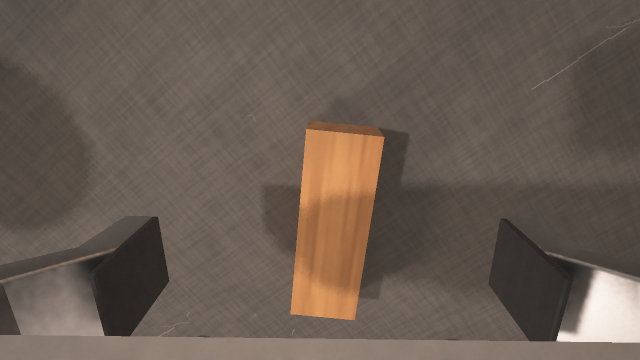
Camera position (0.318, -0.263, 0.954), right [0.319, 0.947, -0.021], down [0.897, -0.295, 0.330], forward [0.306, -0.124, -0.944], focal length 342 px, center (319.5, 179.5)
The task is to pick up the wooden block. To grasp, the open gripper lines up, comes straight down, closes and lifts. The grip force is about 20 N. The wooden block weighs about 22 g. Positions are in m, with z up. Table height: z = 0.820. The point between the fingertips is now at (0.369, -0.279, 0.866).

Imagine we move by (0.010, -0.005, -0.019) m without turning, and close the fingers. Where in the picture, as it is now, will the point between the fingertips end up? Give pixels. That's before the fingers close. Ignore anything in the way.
(323, 248)

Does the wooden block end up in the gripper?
No

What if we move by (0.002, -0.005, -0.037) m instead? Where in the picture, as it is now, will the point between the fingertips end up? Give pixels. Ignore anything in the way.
(316, 209)

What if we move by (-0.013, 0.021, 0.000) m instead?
(383, 190)
